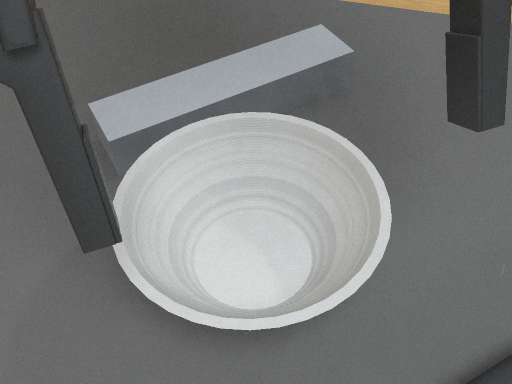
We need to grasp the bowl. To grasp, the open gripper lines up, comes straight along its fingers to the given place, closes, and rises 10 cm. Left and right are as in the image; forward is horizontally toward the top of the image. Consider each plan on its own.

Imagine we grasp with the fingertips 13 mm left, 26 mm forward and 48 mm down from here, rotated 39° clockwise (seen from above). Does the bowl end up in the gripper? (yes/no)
yes

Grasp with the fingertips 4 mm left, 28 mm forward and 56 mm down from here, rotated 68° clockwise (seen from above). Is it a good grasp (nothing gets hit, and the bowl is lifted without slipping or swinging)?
Yes

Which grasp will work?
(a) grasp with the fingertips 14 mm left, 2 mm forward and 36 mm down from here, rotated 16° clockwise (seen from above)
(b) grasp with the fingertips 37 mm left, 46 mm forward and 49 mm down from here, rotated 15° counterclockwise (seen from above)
(a)

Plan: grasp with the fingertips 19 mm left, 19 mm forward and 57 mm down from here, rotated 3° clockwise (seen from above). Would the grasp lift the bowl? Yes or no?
Yes

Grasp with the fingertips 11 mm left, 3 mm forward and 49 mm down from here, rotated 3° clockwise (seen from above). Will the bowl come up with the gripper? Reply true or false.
true

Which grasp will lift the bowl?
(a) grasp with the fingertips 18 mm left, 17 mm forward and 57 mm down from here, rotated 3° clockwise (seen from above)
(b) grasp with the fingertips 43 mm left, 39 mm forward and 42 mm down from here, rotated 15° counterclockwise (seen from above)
(a)
